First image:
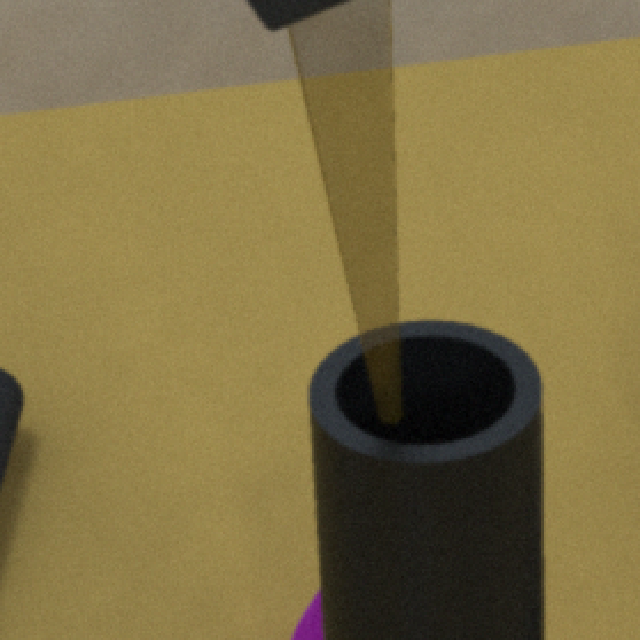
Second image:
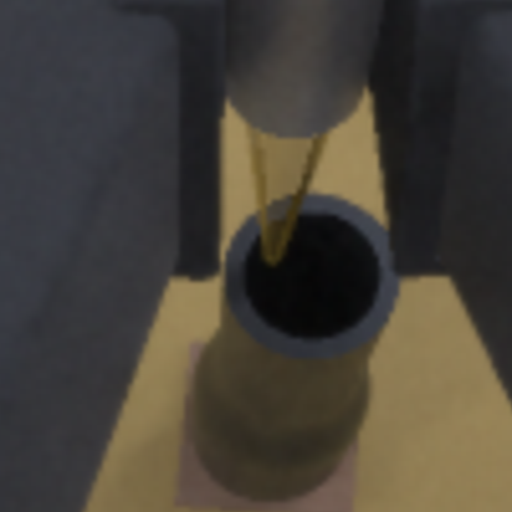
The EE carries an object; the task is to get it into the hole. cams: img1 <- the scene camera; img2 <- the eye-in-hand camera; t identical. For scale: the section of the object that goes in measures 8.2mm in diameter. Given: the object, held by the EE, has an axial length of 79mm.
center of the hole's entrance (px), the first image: (425, 389)
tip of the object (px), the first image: (390, 416)
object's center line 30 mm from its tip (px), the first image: (344, 59)
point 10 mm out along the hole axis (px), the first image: (421, 277)
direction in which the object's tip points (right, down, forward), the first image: [0.07, 0.84, 0.54]
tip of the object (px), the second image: (272, 255)
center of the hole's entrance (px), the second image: (312, 275)
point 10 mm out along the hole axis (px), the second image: (319, 247)
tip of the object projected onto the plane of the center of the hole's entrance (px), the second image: (272, 256)
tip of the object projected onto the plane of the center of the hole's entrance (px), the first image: (390, 418)

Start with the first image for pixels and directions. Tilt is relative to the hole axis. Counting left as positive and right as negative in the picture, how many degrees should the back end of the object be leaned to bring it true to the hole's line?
-4°

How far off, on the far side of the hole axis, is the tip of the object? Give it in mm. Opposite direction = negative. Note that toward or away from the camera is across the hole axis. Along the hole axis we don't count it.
-3.3

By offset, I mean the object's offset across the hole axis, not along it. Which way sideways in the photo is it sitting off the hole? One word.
left

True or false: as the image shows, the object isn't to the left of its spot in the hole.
False
